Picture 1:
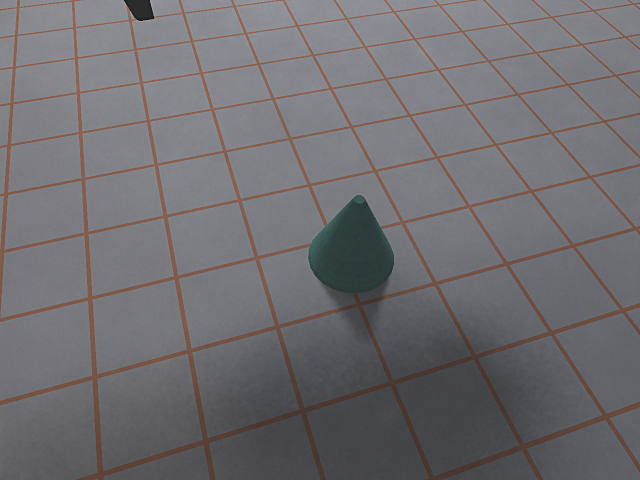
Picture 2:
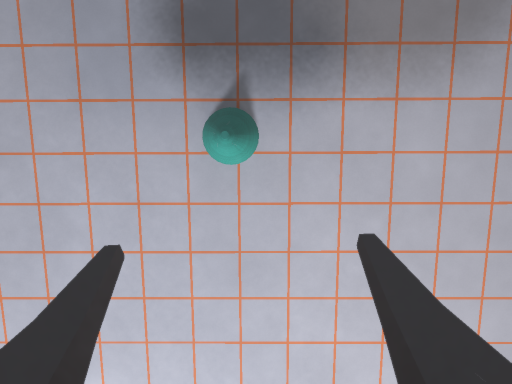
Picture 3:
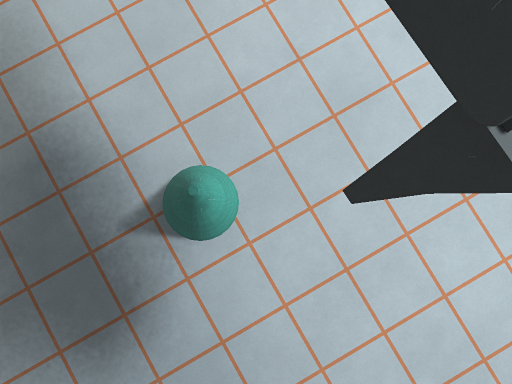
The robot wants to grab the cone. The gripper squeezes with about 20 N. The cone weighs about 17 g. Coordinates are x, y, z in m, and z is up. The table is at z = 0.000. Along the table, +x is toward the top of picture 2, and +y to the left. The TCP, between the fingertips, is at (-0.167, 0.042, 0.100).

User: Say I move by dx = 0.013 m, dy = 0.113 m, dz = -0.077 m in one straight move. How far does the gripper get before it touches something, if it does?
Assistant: All the way

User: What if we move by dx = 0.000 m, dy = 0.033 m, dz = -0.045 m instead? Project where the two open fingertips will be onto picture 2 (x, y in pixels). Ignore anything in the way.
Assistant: (97, 223) and (275, 215)

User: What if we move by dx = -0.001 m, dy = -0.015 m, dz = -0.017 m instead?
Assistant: (168, 240) and (378, 231)
